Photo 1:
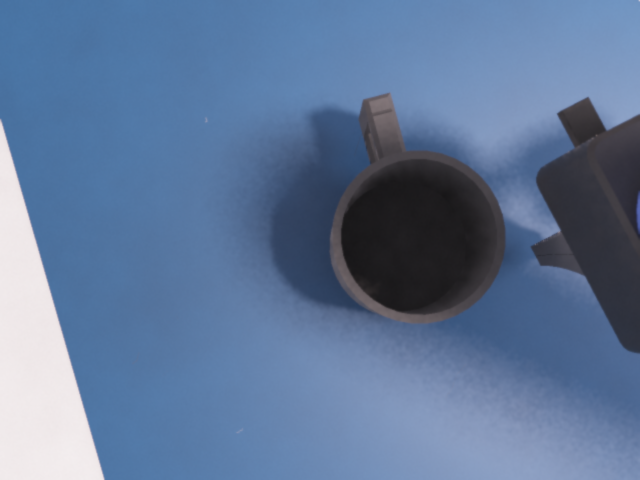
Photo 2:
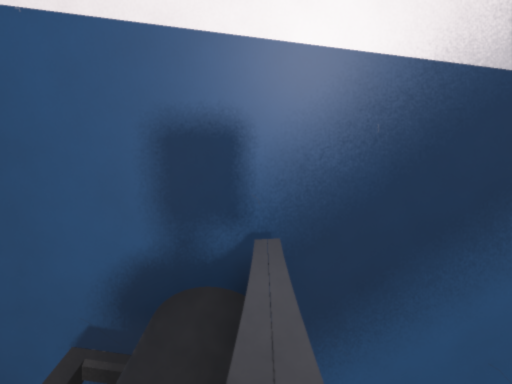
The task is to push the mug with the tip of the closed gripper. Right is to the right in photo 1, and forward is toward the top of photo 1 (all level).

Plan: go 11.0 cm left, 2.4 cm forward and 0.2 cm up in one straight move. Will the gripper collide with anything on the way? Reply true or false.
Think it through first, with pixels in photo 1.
Path of the gripper's tip: [549, 248] to [315, 197]
Height above the table: 1.5 cm to 1.8 cm
After 2.1 cm, a finger hits the mug at [504, 226].
Answer: true
